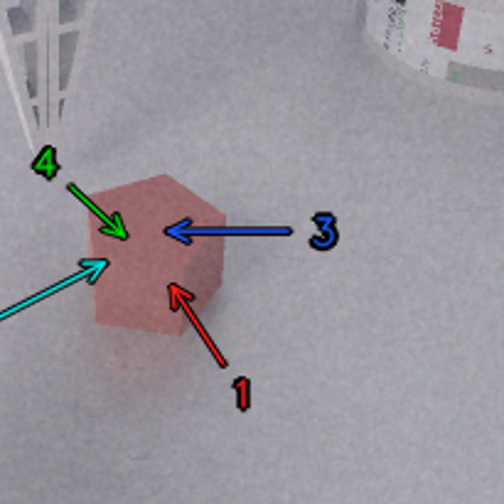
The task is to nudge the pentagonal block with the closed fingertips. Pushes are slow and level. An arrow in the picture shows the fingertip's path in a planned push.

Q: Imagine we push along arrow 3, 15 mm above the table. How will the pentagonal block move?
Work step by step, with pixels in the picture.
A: The push goes from [288, 231] to [168, 231].
In the picture, it goes mostly left.
The center of mass is at [150, 255]. Projected to the push's height, it's at [150, 243].
The push's line passes above the center of mass.
Pushing left, above the center of mass, turns it counterclockwise.
Answer: It slides, and turns counterclockwise by about 5° (seen from above).
